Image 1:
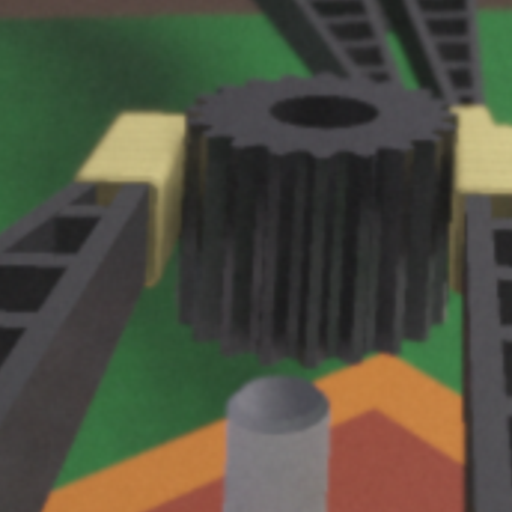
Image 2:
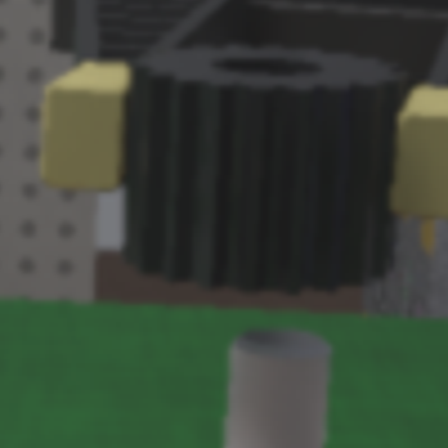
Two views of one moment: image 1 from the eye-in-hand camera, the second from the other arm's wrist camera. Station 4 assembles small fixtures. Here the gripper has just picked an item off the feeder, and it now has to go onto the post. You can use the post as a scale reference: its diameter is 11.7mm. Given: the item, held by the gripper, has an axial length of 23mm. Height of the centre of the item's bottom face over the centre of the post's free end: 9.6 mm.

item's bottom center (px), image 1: (313, 303)
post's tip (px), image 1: (279, 397)
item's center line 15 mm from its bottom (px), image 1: (320, 177)
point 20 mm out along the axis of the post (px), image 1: (286, 229)
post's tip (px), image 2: (281, 337)
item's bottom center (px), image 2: (257, 261)
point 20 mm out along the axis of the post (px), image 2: (293, 171)
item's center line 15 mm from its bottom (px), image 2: (263, 134)
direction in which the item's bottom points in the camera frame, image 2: [-0.03, 0.96, 0.28]
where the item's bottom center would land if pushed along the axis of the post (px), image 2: (251, 341)
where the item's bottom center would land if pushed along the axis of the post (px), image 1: (310, 382)

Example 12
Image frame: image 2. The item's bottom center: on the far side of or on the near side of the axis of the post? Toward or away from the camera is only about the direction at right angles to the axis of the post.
near side

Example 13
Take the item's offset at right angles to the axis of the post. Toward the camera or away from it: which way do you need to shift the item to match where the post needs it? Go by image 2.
Away

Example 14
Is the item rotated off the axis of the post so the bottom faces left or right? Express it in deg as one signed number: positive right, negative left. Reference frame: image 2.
1

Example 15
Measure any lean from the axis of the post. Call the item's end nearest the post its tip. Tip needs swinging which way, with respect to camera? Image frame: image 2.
Toward the camera.

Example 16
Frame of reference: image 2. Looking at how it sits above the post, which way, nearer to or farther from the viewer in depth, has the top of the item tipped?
Toward the viewer
